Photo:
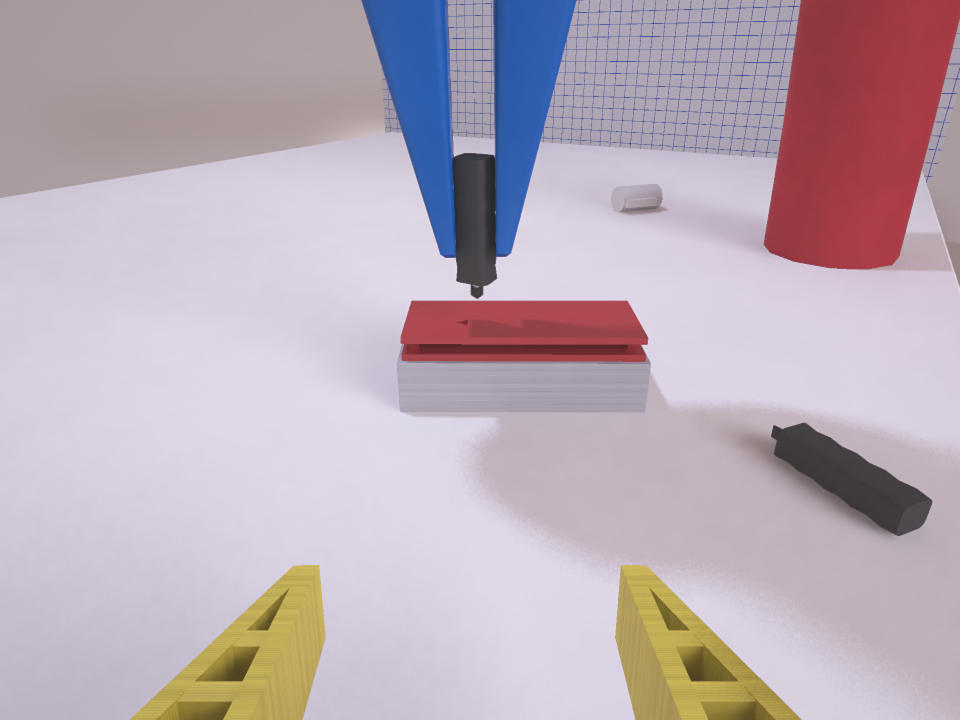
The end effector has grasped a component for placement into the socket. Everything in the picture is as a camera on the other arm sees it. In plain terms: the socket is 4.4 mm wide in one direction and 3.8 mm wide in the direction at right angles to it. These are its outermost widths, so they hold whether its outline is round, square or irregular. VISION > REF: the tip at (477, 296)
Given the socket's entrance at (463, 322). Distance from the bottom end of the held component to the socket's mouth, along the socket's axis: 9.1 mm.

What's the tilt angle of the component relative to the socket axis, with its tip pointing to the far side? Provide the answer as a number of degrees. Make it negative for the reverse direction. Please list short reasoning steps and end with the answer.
If it were straight, the component would be seen about 70° from end-on
It's seen about 67° from end-on
Its upper end leans 70 - 67 = 3° to the near side, so its tip points to the far side
Final answer: 3

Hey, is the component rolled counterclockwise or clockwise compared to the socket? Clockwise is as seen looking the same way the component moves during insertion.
Clockwise

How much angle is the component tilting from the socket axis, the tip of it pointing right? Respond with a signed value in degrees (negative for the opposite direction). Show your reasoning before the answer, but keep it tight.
Tip at (477, 296)
30 mm back along its center line: (474, 197)
If it were straight, that would be at (476, 195)
The difference has a component of 2.2 px left
At about 3.57 px/mm, that's 2.2 / 3.57 = 0.6 mm
Its upper end leans asin(0.6 / 30) = 1° that way, so its tip points right
Final answer: 1

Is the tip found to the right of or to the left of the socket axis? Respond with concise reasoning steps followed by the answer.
Tip at (477, 296), socket at (463, 322)
Gap along the axis ≈ 9.1 mm
Pushed straight in, it lands at (477, 324)
Its miss has a component of 13.6 px right
Scale that way ≈ 3.24 px/mm
Offset = 13.6 / 3.24 = 4.2 mm
Final answer: Right
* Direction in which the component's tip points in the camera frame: [0.02, 0.88, 0.48]
